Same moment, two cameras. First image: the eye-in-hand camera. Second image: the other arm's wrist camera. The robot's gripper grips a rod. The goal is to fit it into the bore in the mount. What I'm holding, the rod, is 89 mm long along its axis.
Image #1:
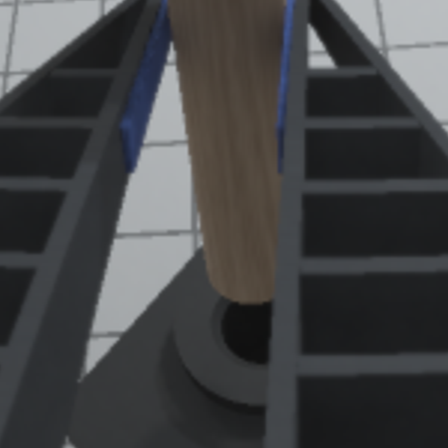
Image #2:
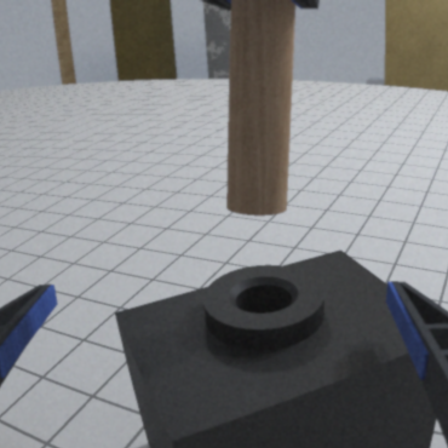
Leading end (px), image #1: [252, 266]
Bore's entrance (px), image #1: [261, 322]
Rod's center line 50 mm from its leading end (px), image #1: [229, 33]
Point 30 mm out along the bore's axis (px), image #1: [249, 247]
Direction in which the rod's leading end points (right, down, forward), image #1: [0.00, 0.78, 0.63]
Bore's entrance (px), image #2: [263, 293]
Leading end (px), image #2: [256, 207]
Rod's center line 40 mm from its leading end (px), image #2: [262, 41]
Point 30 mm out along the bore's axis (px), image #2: [257, 188]
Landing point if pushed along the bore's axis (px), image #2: [262, 295]
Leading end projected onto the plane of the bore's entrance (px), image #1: [261, 326]
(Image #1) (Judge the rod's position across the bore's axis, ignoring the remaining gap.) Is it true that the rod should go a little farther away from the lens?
Yes
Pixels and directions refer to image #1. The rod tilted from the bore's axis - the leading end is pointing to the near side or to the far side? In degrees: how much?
Near side, 9°
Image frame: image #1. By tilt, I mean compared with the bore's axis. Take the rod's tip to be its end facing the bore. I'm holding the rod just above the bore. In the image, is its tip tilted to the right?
No
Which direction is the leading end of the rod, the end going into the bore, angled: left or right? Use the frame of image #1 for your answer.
left
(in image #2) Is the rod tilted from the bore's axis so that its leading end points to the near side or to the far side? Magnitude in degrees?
Near side, 8°
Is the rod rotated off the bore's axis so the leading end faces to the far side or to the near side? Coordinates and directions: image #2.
Near side
